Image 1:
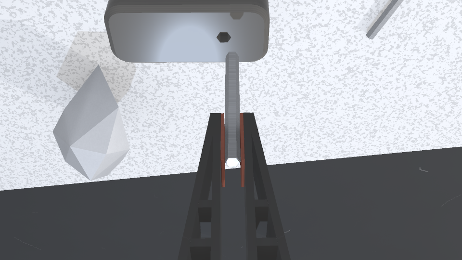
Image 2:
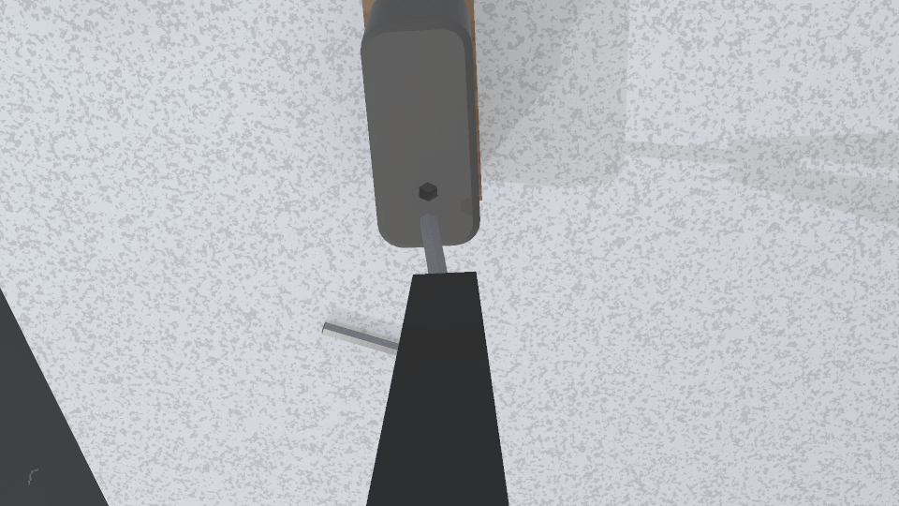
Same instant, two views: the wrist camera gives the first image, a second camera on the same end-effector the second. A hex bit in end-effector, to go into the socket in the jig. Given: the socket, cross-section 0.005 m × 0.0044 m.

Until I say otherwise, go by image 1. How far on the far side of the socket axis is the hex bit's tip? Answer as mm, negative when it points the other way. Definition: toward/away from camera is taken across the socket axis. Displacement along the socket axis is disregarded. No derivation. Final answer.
-0.2
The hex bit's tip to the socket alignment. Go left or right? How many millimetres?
left, 2.9 mm
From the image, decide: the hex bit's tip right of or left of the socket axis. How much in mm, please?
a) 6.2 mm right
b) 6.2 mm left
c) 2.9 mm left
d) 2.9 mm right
d
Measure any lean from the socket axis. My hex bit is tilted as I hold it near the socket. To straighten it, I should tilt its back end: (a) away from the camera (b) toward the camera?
a
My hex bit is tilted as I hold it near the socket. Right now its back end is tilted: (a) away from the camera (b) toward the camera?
b
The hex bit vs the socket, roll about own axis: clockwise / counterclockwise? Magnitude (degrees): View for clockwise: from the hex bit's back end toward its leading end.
0°
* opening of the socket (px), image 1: [223, 37]
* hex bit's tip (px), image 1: [232, 56]
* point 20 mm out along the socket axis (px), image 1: [222, 78]
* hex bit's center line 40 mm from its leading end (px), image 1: [232, 144]
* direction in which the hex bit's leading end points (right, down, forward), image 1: [0.00, -0.69, 0.72]
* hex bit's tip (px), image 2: [428, 221]
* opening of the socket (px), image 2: [428, 191]
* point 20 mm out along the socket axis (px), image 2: [426, 230]
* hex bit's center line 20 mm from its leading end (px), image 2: [436, 263]
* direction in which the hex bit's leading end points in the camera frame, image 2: [-0.10, -0.46, 0.88]
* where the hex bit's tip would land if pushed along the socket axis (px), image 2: [429, 203]
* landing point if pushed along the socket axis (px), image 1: [232, 37]
